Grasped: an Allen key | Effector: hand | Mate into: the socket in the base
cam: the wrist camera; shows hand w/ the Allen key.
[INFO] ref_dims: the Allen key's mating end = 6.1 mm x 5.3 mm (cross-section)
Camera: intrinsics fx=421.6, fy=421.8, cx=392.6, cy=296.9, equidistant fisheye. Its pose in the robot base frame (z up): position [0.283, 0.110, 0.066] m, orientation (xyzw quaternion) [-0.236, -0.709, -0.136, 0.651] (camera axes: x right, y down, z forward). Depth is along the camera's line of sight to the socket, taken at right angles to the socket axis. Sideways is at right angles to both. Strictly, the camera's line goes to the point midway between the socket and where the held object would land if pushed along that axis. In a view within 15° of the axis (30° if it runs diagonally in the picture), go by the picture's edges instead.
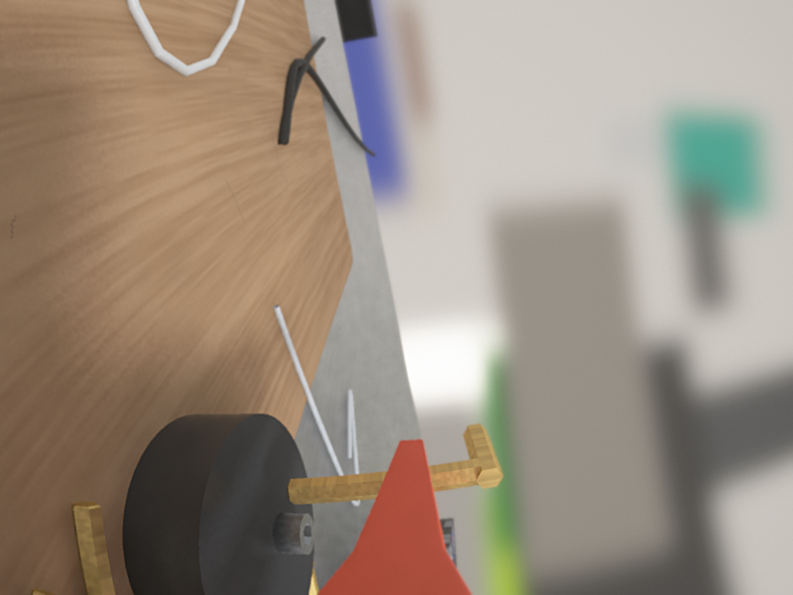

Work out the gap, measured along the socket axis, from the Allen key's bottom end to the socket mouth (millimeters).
1
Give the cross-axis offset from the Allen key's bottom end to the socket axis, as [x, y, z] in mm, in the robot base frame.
[1.8, 17.6, 0.0]
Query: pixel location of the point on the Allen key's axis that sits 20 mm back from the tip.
x=377, y=485
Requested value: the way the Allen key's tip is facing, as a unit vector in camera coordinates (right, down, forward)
[-0.99, 0.14, 0.03]
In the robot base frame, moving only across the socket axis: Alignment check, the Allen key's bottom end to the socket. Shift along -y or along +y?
+y
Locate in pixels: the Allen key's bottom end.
x=290, y=491
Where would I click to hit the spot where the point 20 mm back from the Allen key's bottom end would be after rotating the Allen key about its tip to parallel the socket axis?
x=377, y=491
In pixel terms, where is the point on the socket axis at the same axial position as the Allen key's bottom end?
x=312, y=534
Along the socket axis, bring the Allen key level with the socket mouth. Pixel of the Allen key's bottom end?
x=285, y=491
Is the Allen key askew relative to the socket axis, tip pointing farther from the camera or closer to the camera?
closer
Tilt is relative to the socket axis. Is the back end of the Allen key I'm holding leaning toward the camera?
No.
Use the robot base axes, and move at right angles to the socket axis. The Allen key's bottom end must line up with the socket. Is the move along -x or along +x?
+x
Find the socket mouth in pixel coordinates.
x=307, y=534
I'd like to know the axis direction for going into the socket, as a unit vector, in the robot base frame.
[0.00, 0.00, -1.00]
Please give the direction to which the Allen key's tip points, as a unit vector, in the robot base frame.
[0.09, -0.02, -1.00]
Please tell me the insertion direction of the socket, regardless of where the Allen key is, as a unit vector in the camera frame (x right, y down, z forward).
[-0.99, 0.11, 0.12]
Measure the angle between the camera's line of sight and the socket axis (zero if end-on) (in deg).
70
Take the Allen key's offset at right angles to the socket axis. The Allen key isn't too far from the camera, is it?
No, it isn't.
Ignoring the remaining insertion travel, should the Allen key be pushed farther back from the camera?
Yes.
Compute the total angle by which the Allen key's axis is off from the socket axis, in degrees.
5
